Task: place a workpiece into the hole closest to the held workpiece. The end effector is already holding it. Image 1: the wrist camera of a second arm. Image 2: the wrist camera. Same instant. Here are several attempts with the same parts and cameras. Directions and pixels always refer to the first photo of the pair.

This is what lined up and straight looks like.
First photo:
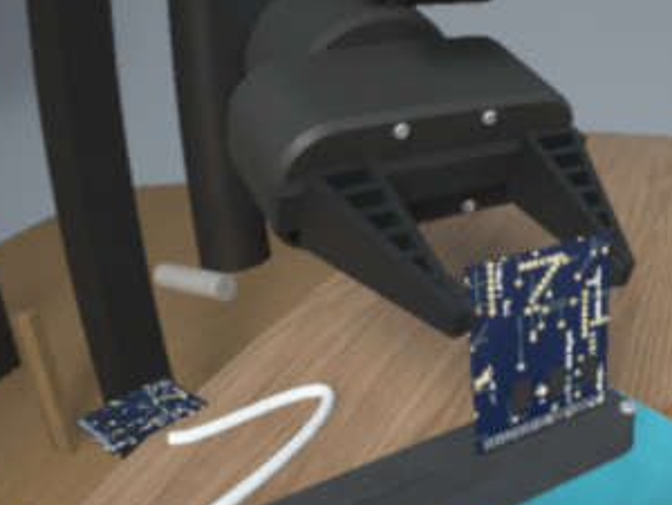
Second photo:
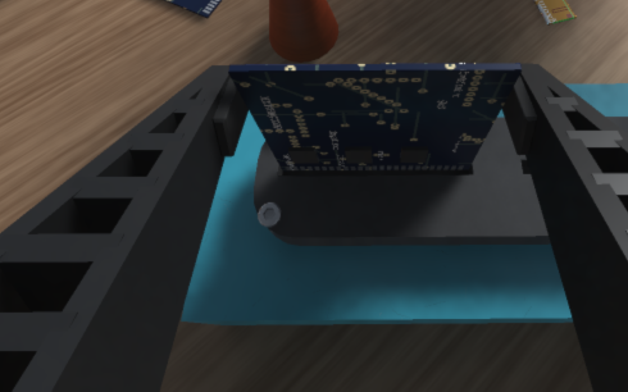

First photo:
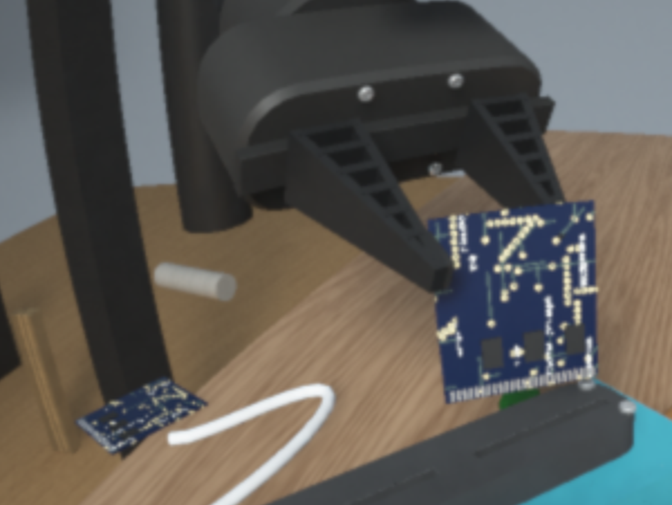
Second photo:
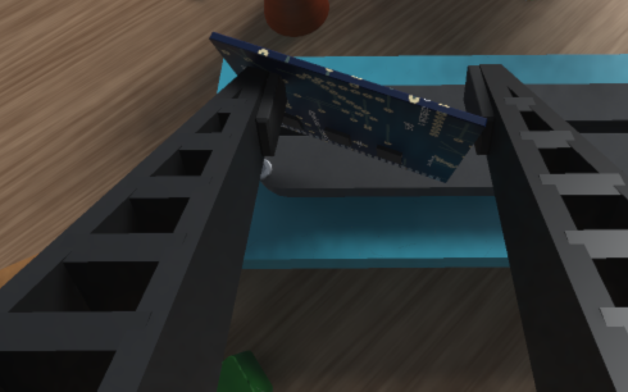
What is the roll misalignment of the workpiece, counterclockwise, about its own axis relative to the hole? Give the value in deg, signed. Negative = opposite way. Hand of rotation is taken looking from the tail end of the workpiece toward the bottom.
-19.2
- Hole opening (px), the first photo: (544, 425)

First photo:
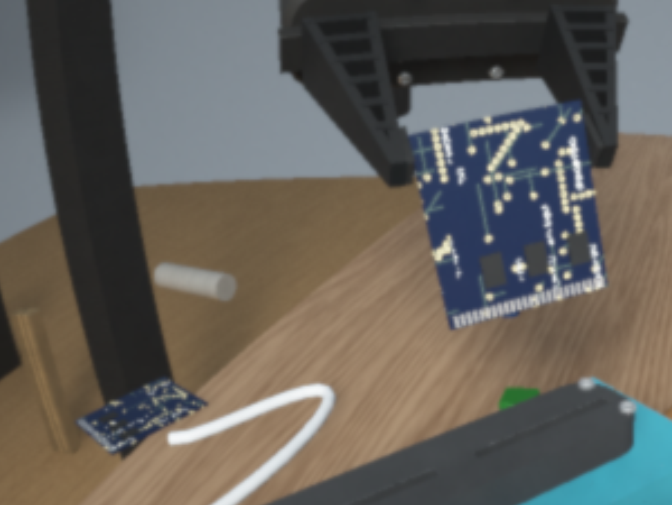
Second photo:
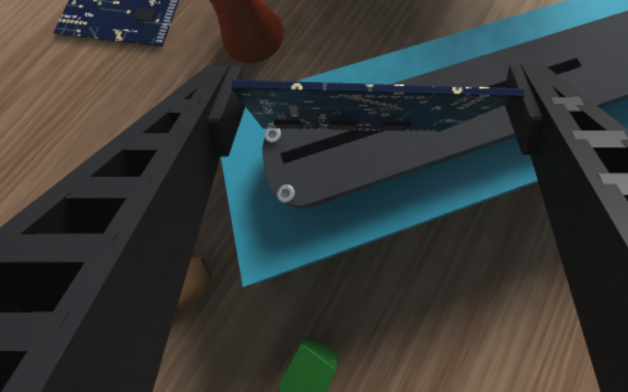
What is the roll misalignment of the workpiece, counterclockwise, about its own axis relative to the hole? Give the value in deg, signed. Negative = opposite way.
-17.8
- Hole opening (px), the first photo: (544, 425)
